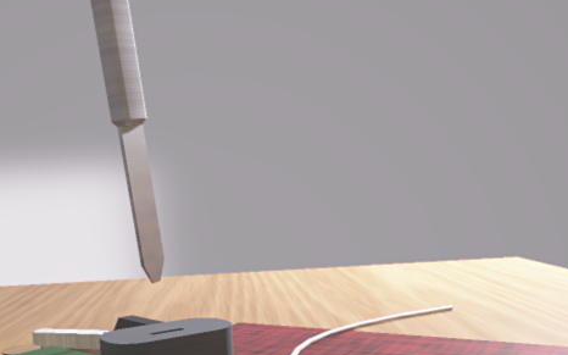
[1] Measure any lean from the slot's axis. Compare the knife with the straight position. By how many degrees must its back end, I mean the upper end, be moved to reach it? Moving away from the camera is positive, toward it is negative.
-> +2°
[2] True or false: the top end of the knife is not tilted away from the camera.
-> True
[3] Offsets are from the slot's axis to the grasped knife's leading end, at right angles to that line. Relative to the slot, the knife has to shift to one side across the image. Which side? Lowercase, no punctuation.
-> right
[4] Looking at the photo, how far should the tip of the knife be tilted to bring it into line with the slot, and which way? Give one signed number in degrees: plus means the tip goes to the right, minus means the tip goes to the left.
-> -5°
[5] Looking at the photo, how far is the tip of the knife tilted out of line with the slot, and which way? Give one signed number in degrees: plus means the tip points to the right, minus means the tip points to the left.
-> 5°
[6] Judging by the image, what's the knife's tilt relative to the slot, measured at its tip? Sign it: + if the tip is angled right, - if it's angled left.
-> 5°
